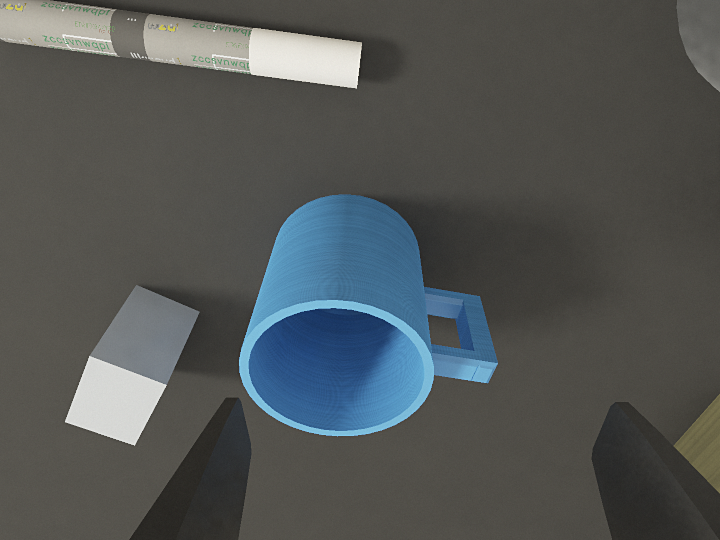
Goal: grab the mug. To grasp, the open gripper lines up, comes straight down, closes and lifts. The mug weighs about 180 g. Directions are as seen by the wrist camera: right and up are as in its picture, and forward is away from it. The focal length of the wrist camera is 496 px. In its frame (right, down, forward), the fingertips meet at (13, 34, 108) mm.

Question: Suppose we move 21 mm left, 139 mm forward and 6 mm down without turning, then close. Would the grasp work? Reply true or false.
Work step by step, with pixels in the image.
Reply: Open fingertips: (268, 348) and (423, 350)
Their height above the table: 27 mm
Way in: clear.
The fingers overlap it by 50 mm from their tips.
Width at the pads: 65 mm
Once gripped, the pads press on it about 20° from head-on.
Weight: about 180 g
Center of mass: (356, 303), 31 mm horizontally from the middle of where it's gripped
The pads can hold that.
Answer: true

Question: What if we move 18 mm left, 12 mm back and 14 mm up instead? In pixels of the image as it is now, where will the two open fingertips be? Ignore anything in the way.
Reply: (140, 370) and (536, 374)

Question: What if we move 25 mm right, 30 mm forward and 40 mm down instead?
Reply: (361, 532) and (639, 538)

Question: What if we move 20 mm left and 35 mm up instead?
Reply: (156, 263) and (508, 264)

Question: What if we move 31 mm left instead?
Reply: (105, 423) and (457, 428)

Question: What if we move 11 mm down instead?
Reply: (246, 473) and (601, 479)

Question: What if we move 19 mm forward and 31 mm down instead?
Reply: (263, 521) and (564, 527)

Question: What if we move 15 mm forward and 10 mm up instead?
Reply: (258, 364) and (569, 367)
